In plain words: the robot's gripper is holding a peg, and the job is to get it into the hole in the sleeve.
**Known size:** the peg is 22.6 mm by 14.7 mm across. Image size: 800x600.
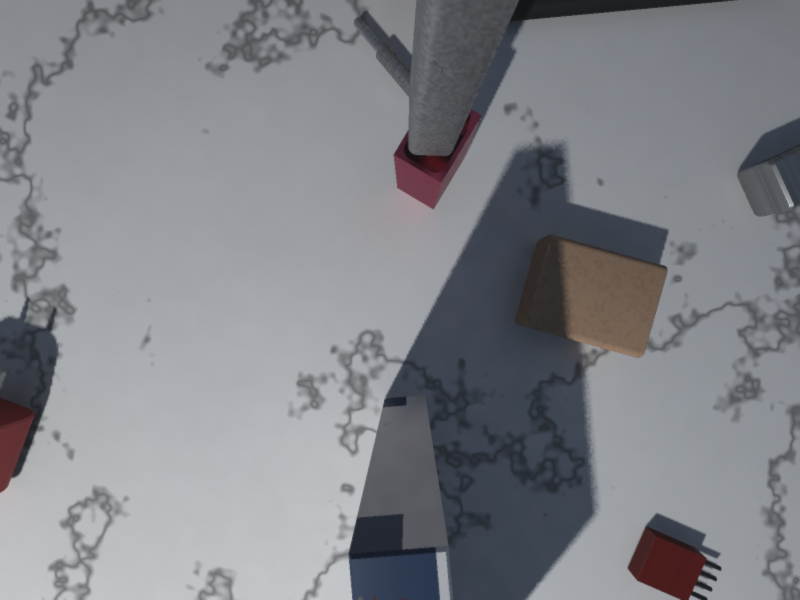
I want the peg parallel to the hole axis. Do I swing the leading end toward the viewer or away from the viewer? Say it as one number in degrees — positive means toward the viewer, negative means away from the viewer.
+1

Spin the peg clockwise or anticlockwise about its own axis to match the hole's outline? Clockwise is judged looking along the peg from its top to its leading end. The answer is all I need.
Clockwise

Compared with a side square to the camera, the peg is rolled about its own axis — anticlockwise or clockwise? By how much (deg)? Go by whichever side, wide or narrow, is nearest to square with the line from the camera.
Anticlockwise, 12 degrees
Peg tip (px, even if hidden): (431, 121)
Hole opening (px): (437, 134)
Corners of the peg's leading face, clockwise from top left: (411, 87), (451, 89), (450, 154), (410, 153)
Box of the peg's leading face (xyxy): [410, 87, 451, 154]
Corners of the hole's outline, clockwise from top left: (435, 93), (475, 116), (439, 176), (399, 152)
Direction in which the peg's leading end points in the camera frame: [-0.04, -0.03, 1.00]
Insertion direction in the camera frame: [0.01, 0.00, 1.00]
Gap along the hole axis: 7 mm
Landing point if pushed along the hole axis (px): (429, 132)
